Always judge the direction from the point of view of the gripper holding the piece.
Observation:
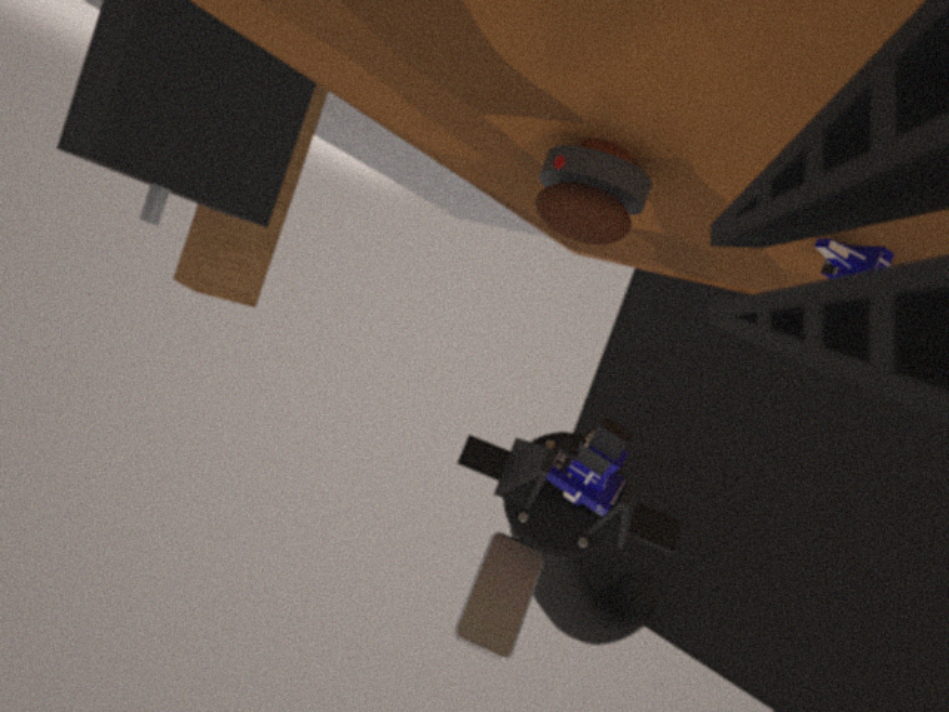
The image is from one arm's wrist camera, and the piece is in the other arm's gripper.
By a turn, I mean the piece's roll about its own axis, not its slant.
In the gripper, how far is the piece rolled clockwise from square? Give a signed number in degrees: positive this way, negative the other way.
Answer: -12
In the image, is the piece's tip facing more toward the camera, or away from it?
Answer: Toward
